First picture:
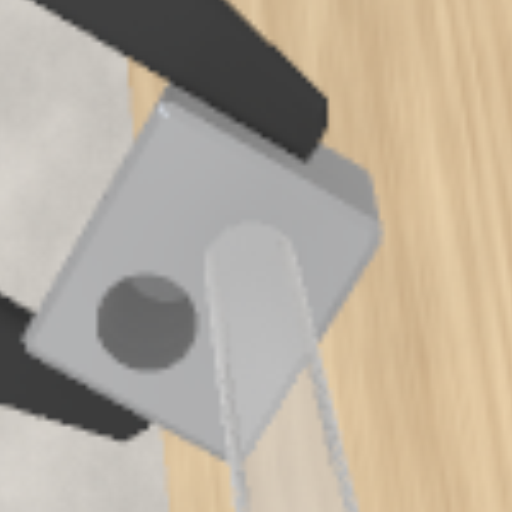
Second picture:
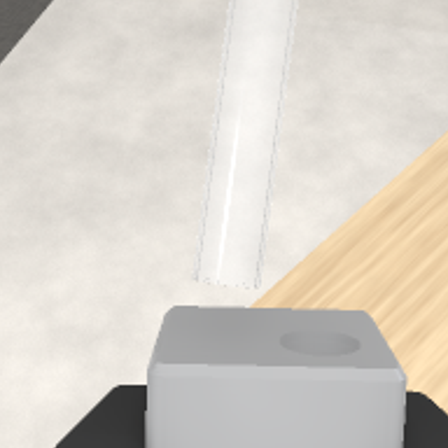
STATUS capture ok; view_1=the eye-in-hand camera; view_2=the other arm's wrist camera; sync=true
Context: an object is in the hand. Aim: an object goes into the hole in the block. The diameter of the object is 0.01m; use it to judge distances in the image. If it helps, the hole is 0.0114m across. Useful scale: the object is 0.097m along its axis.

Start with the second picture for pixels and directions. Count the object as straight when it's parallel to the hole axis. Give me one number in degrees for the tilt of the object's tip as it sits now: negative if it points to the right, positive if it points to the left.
+5°

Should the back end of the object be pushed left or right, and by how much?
Left, 5°

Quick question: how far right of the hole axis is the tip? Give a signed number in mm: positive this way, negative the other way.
-13.5

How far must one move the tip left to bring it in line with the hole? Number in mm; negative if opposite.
-13.5

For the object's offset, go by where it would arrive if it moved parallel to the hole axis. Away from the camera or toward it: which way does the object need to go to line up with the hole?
toward

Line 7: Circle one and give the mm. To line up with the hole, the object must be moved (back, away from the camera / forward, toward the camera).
Forward, toward the camera, 5.2 mm

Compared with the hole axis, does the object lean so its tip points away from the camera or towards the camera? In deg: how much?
11 degrees towards

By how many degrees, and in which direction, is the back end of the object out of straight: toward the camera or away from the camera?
11°, away from the camera
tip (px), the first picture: [250, 265]
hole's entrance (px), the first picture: [146, 323]
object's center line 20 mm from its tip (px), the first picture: [266, 350]
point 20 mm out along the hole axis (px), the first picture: [129, 377]
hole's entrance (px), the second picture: [319, 342]
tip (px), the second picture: [226, 283]
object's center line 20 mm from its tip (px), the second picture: [244, 147]
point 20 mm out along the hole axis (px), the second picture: [326, 199]
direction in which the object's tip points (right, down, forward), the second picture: [-0.13, 0.99, -0.04]
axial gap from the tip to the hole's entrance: 6.6 mm
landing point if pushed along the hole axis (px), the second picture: [225, 327]
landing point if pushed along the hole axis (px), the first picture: [252, 250]
